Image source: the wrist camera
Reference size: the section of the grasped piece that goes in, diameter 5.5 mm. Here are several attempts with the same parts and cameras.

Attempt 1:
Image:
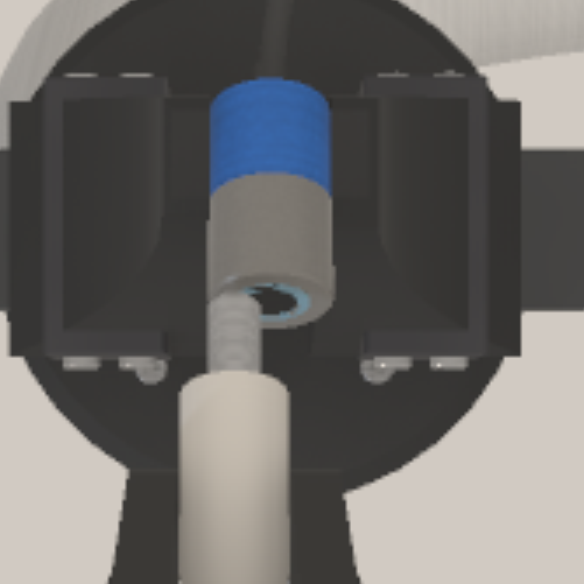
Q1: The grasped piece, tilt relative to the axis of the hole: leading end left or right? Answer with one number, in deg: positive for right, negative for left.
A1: 0
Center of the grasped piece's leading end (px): [234, 300]

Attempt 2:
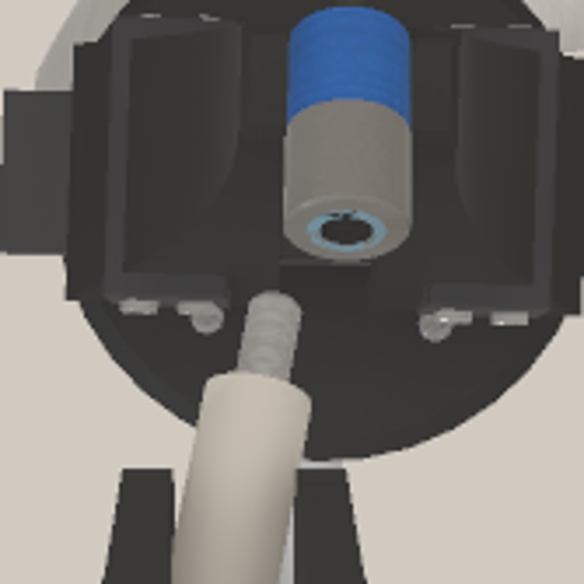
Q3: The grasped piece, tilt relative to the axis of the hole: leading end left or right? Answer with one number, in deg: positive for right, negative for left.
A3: 8
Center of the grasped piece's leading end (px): [277, 300]

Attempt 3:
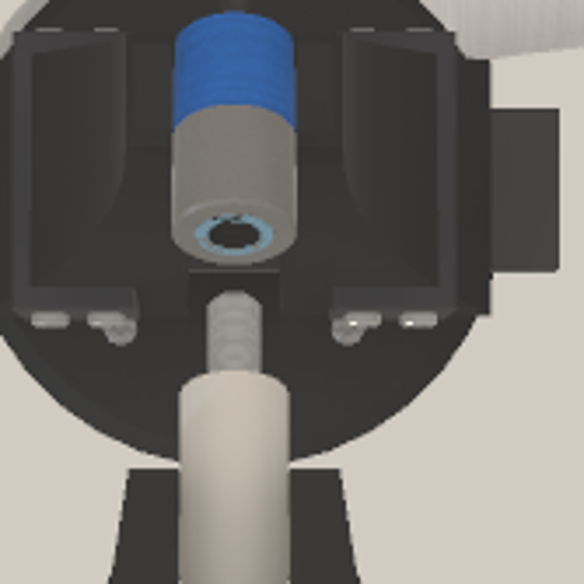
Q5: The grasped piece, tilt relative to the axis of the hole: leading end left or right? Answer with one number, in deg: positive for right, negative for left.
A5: 0
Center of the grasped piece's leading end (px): [234, 300]
